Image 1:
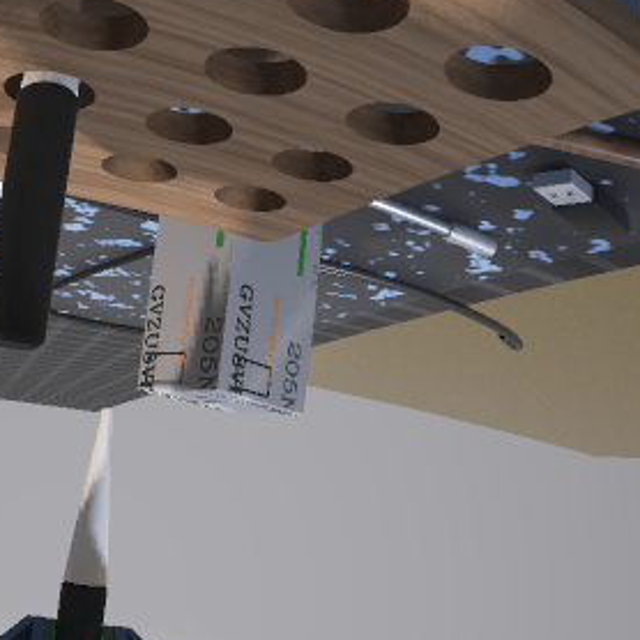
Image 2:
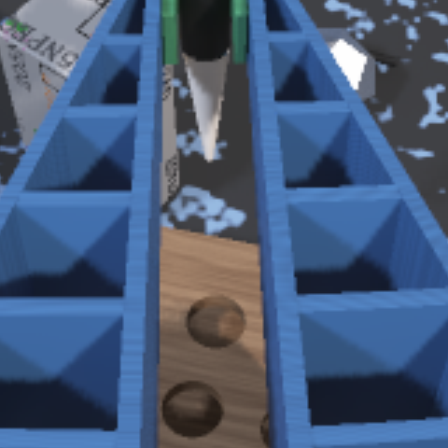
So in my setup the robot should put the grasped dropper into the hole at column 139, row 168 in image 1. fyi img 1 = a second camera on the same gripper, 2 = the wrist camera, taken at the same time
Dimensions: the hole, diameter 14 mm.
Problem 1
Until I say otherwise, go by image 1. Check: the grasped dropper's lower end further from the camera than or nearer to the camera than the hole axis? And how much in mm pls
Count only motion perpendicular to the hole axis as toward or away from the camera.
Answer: 16.9 mm further

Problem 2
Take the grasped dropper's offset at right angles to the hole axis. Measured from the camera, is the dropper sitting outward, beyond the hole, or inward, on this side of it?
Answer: Outward

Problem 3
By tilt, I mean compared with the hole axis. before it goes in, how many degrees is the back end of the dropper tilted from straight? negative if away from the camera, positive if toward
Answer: -2°

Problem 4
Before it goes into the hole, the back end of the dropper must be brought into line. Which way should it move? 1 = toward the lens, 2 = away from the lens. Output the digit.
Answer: 1

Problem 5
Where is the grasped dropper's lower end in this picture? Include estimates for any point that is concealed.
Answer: (107,408)

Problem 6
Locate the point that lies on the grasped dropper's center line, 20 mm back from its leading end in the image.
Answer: (94,509)

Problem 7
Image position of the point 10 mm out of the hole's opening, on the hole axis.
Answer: (132,218)

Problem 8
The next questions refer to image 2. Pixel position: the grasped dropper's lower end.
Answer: (209,157)

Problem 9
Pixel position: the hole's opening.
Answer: (215,321)

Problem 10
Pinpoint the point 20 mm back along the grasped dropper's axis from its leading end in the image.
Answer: (207,95)

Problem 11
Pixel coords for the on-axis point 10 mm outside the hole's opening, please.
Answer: (215,302)

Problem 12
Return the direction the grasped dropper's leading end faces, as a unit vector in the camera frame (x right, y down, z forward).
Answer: [0.00, 0.71, 0.71]

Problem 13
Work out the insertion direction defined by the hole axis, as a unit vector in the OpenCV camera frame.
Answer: [0.00, 0.68, 0.73]

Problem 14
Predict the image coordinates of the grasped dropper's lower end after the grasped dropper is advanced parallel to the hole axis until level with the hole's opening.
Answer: (211,259)

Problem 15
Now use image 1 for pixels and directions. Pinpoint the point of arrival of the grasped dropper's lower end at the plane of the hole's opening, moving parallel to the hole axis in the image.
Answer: (134,198)

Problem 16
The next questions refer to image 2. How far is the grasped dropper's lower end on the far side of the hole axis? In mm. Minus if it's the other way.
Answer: 16.9

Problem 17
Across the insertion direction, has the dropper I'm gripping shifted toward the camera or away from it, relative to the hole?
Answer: It has shifted away from the camera.
